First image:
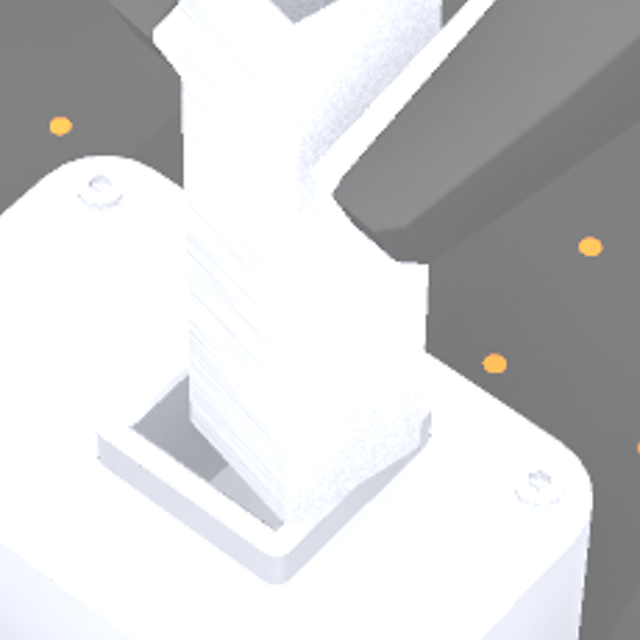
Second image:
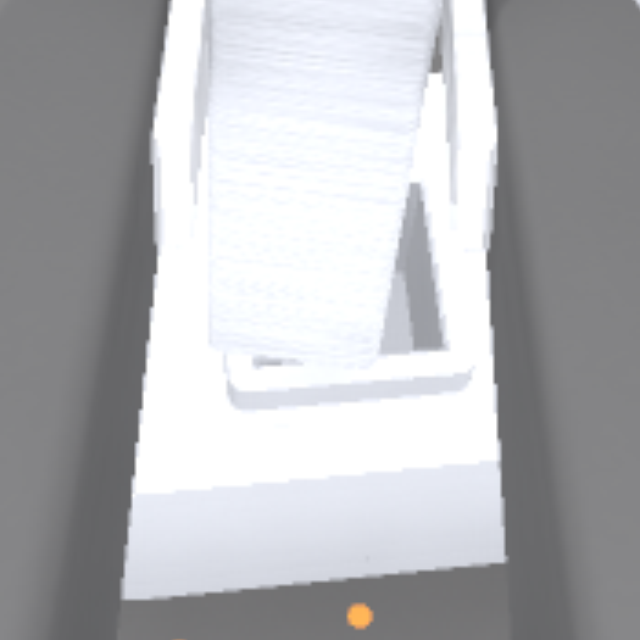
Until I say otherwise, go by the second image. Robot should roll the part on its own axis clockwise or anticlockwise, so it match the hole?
anticlockwise

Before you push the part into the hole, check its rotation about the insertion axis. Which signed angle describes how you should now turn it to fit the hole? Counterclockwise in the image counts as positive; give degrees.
+12.6°

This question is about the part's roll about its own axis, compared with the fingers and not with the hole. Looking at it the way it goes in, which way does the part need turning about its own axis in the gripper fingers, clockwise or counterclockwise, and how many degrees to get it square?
5.8° counterclockwise

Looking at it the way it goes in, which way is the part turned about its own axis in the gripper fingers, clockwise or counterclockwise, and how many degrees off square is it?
5.8° clockwise

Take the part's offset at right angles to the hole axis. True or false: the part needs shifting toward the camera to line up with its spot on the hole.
False

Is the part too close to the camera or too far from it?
Too close

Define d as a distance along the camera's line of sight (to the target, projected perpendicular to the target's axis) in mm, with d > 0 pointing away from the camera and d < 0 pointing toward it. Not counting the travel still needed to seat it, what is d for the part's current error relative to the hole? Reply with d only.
-2

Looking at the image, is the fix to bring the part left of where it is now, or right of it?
The fix is to bring it right.

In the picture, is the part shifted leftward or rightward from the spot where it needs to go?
It's shifted leftward.
